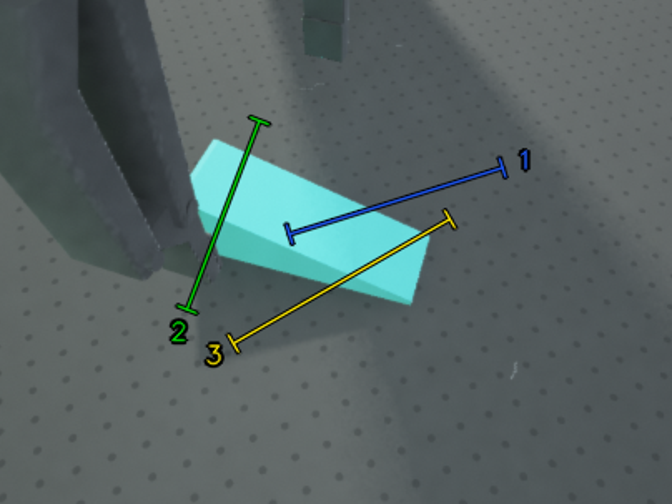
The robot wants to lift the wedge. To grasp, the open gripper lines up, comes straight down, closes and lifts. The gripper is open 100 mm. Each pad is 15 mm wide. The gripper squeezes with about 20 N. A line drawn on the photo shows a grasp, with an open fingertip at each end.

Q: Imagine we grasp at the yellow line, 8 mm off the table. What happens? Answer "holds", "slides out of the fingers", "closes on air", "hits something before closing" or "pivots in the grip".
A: slides out of the fingers
